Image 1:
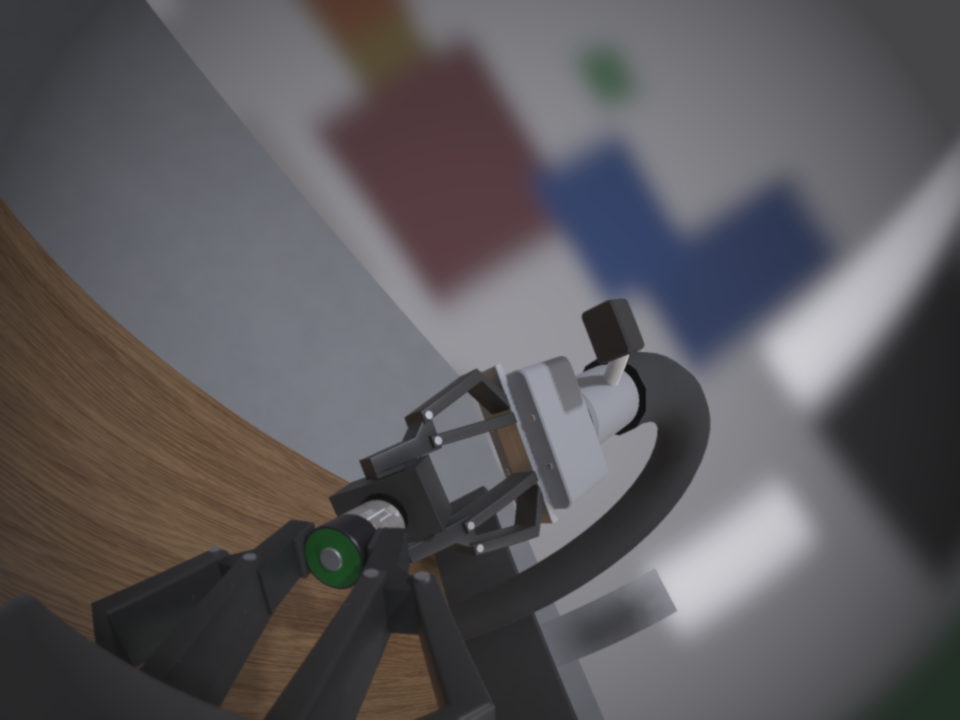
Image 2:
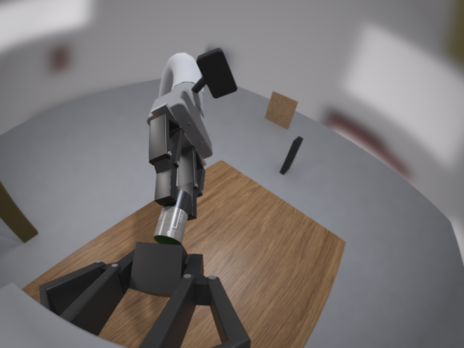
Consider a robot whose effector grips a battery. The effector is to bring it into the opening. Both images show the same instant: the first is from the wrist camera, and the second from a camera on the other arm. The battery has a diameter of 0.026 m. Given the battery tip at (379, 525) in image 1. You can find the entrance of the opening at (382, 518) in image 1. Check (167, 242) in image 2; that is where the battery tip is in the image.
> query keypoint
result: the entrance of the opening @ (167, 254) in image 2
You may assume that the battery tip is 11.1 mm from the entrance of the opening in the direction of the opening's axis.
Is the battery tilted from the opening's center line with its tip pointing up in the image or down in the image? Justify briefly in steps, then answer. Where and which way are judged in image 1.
Tip at (379, 525)
50 mm back along its center line: (331, 558)
If it were straight, that would be at (342, 570)
The difference has a component of 10.1 px up in the image
At about 2.34 px/mm, that's 10.1 / 2.34 = 4.3 mm
Its back end leans asin(4.3 / 50) = 5° that way, so its tip points down in the image
Final answer: down
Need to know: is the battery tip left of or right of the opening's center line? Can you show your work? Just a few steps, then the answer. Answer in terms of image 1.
Tip at (379, 525), opening at (382, 518)
Gap along the axis ≈ 11.1 mm
Pushed straight in, it lands at (385, 518)
Its miss has a component of 3.8 px right
Scale that way ≈ 1.86 px/mm
Offset = 3.8 / 1.86 = 2.0 mm
Final answer: right
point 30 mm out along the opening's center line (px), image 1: (363, 539)
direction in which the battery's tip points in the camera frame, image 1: [0.11, 0.15, 0.98]
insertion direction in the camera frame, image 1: [0.04, 0.06, 1.00]
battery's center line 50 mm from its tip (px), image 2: (179, 196)
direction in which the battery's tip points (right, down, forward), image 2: [-0.06, 0.72, -0.69]
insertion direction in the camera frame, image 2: [0.05, 0.75, -0.66]
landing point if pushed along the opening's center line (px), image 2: (166, 253)
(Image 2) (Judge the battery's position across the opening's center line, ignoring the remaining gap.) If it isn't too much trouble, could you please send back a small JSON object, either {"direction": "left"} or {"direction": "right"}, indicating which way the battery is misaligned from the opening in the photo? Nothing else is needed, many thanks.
{"direction": "left"}
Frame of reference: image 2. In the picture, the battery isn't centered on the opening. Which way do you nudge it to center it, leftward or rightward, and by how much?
Rightward, 1.2 mm
